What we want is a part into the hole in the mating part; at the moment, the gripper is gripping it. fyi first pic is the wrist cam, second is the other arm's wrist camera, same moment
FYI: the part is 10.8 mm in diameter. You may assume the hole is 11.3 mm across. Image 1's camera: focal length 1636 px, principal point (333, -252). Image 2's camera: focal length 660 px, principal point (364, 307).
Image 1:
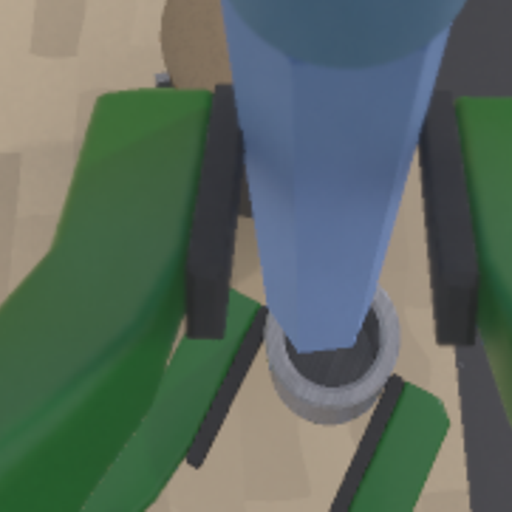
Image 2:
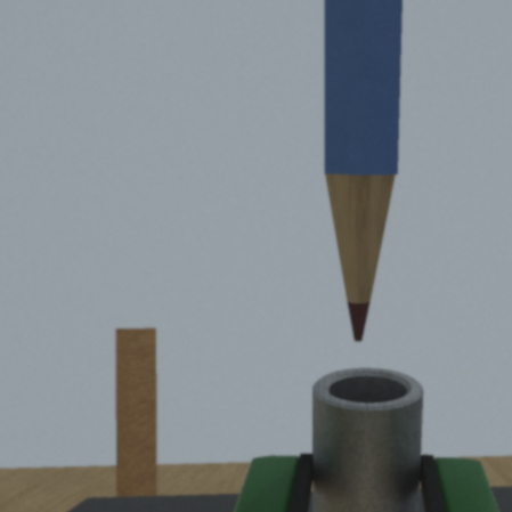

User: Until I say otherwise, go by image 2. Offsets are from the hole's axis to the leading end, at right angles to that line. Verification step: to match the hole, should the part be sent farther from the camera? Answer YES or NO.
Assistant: YES
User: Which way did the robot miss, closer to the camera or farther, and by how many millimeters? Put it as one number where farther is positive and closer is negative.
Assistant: -1 mm
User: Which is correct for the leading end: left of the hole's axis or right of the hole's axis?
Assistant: left
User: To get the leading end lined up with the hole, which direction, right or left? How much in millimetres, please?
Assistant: 1 mm right
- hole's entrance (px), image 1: (332, 335)
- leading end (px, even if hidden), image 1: (318, 328)
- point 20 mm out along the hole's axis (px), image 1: (335, 313)
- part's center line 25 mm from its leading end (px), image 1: (321, 297)
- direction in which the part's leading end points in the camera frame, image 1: [-0.02, 0.44, 0.90]
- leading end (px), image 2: (358, 340)
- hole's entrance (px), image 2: (367, 385)
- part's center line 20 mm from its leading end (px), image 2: (360, 195)
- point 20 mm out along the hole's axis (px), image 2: (370, 247)
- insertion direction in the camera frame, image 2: [-0.01, 0.97, 0.25]
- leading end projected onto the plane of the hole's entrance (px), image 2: (357, 387)
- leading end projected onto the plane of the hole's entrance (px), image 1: (318, 335)
